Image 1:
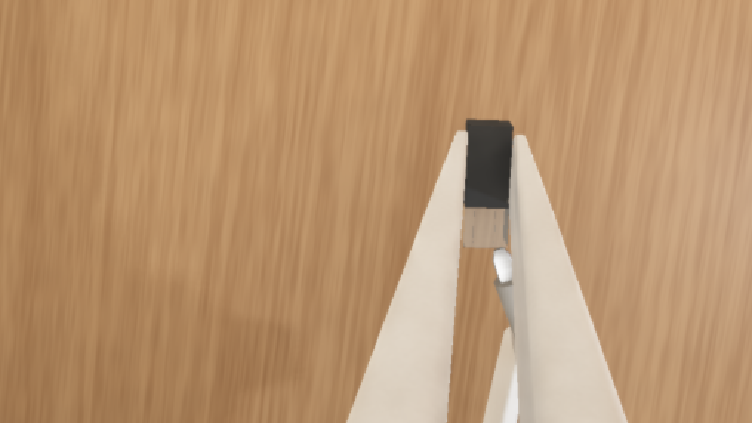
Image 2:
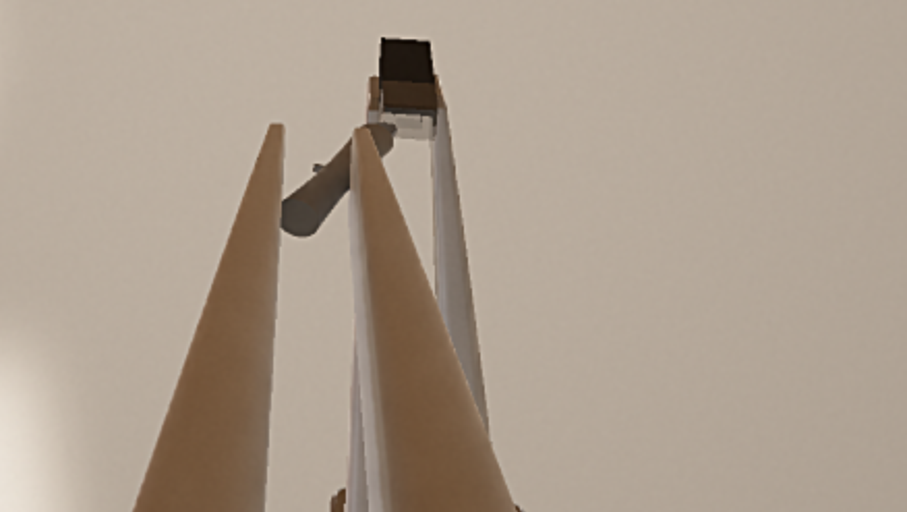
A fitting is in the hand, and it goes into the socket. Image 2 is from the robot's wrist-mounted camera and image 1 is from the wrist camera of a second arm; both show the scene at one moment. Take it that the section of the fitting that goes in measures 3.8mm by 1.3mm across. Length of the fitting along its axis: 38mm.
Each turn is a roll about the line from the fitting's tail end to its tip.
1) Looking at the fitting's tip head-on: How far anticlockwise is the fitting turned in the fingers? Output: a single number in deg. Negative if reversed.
2
